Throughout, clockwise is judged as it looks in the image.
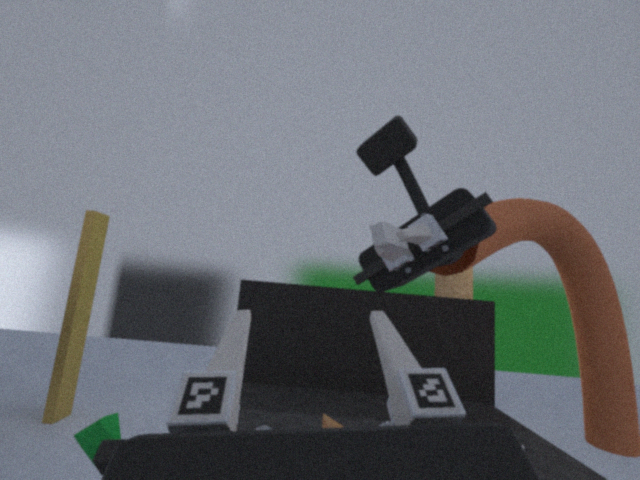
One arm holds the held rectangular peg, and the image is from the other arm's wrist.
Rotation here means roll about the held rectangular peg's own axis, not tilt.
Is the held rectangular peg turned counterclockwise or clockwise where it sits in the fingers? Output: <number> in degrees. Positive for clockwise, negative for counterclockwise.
+16
